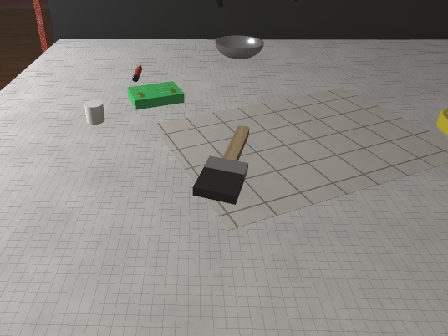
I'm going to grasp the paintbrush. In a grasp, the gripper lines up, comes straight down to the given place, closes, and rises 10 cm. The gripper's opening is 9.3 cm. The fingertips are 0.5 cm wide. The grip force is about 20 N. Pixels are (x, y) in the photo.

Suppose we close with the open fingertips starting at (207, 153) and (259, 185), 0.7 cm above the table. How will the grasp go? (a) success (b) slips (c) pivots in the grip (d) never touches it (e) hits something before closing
a
